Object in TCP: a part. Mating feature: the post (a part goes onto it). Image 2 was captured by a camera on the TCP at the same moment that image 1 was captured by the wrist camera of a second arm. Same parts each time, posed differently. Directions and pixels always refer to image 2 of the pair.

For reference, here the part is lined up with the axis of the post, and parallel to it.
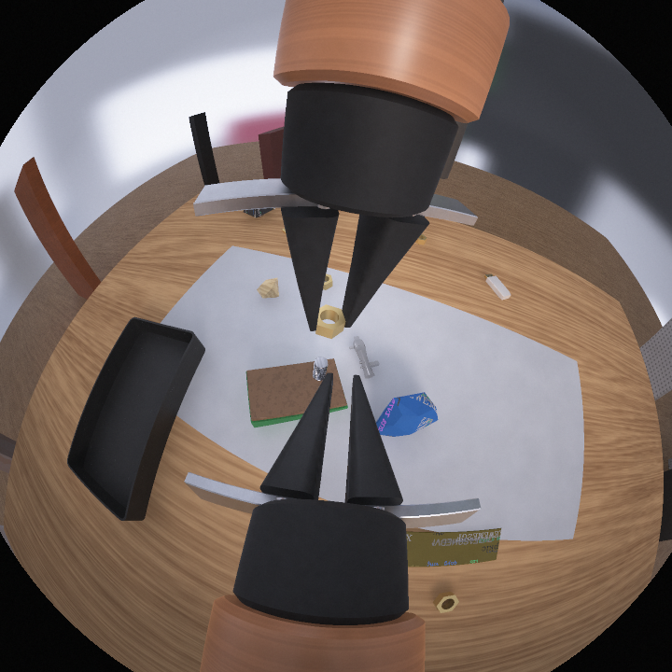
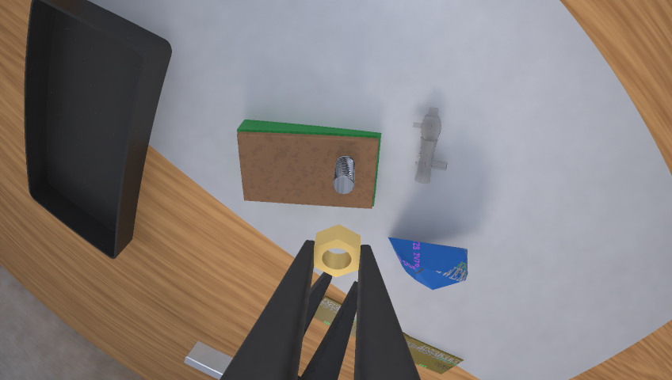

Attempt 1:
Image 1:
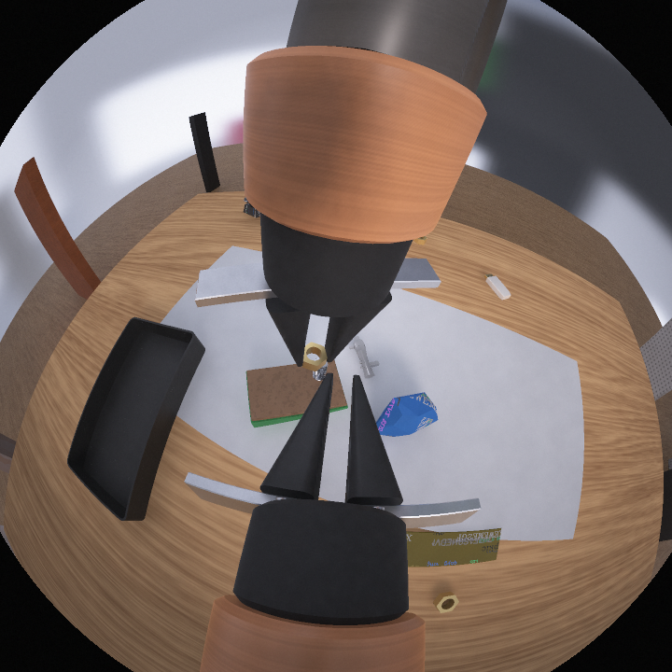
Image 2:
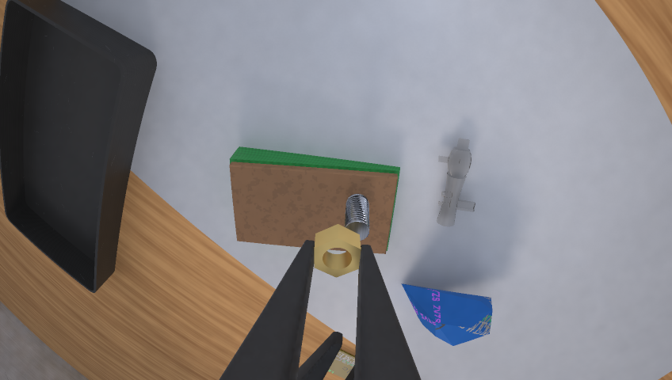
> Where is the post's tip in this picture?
(356, 231)
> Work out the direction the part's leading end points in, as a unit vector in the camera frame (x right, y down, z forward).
[0.00, -0.51, 0.86]

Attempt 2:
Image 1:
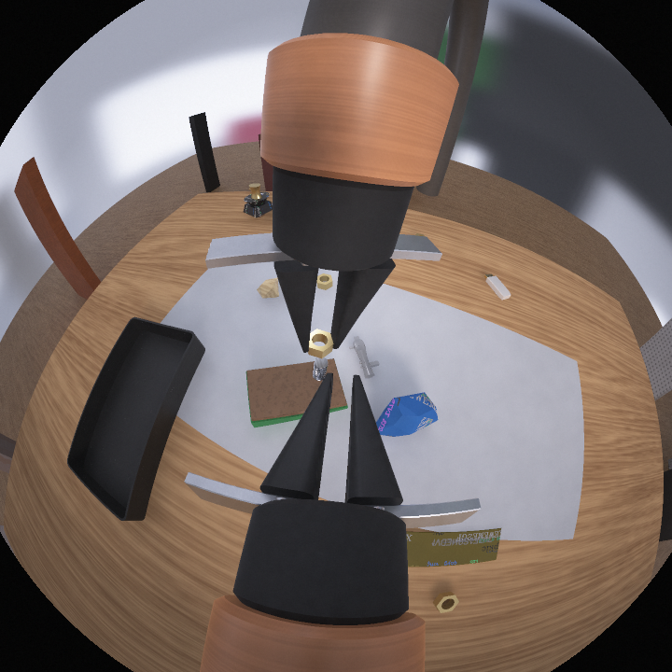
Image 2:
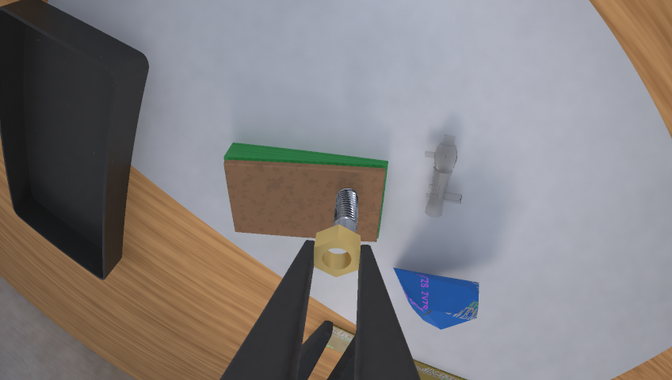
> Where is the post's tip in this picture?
(345, 226)
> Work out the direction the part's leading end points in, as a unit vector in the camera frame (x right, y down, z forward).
[0.07, -0.53, 0.85]

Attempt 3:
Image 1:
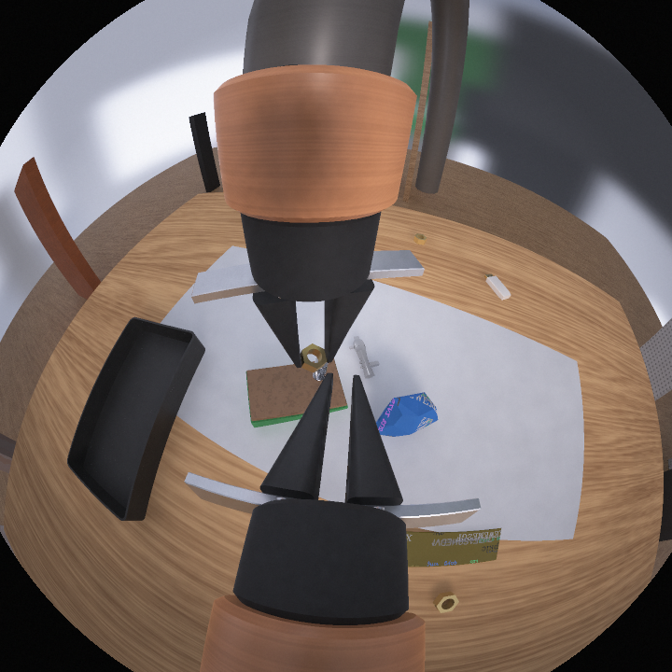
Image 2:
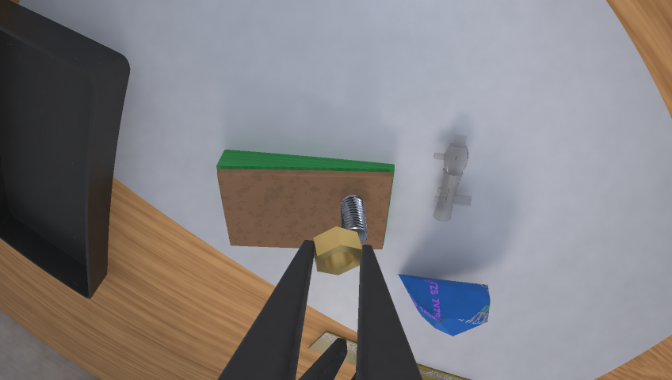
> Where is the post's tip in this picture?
(354, 237)
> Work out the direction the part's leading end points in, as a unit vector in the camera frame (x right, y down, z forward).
[-0.20, -0.68, 0.71]

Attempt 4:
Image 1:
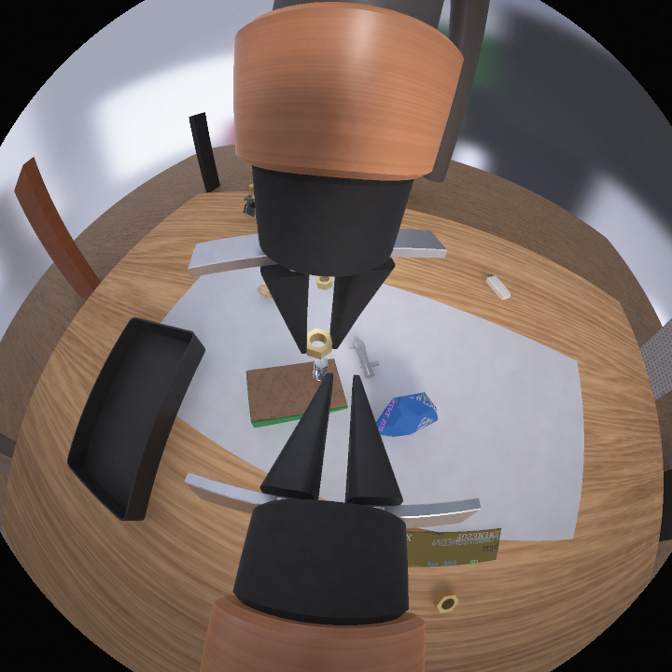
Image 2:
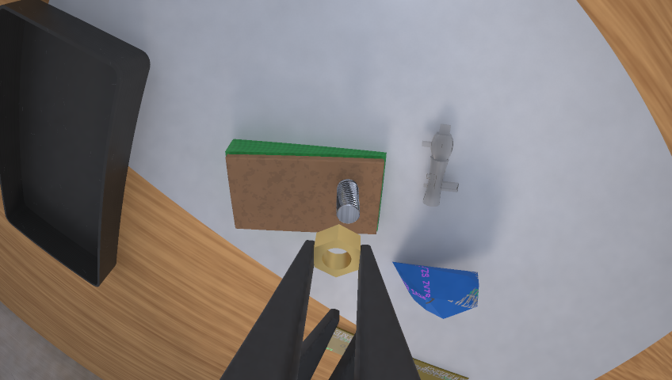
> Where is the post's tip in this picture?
(348, 214)
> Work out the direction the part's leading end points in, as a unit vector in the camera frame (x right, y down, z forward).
[0.07, -0.53, 0.85]

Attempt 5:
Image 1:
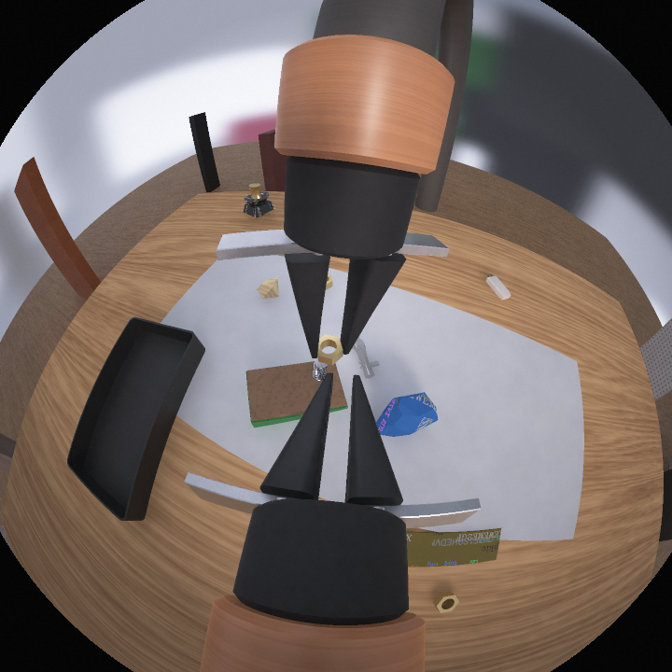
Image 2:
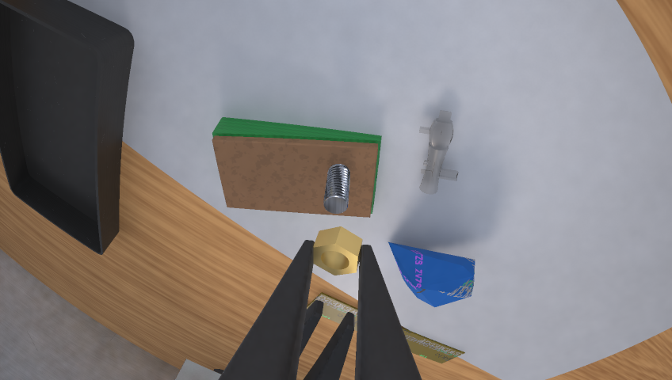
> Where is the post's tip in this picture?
(335, 205)
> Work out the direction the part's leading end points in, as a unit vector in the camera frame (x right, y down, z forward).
[0.24, -0.64, 0.73]
